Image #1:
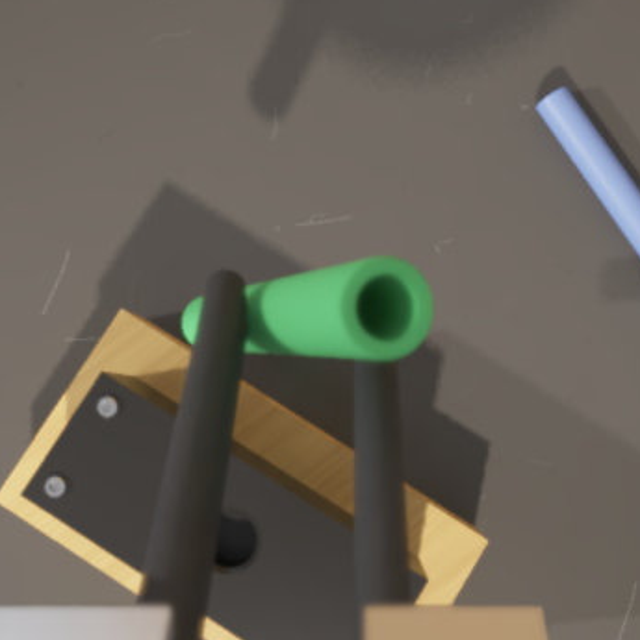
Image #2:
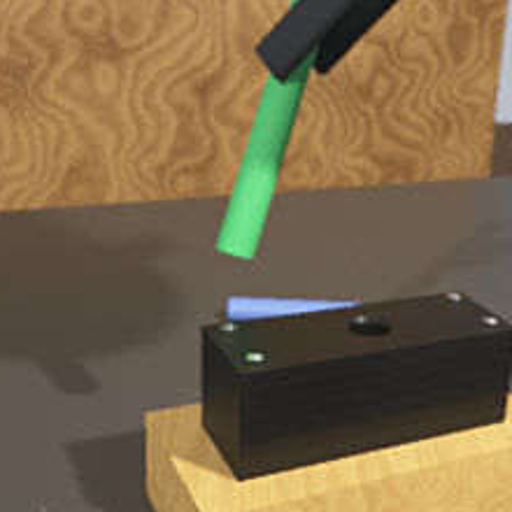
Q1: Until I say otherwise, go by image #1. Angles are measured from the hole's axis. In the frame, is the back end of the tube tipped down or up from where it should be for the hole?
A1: down
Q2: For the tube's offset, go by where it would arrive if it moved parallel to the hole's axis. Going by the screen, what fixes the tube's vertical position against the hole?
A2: Bring it lower
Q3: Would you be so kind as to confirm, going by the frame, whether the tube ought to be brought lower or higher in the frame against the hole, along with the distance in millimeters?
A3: Lower, 44.2 mm
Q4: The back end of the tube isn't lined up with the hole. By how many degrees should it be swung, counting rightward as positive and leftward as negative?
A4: -20°
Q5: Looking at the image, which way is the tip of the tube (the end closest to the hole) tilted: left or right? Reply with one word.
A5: left
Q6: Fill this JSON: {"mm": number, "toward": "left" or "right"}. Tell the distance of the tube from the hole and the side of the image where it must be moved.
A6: {"mm": 3.1, "toward": "right"}
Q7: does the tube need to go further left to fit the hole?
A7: no
